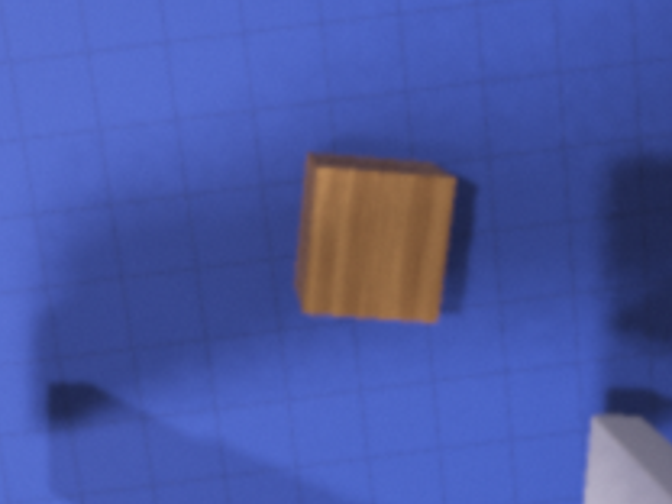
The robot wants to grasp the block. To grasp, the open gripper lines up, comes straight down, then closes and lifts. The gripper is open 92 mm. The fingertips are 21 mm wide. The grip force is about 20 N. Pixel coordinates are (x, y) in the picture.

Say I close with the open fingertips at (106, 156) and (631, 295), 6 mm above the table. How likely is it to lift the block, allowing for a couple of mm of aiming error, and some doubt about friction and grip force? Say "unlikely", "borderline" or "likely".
likely
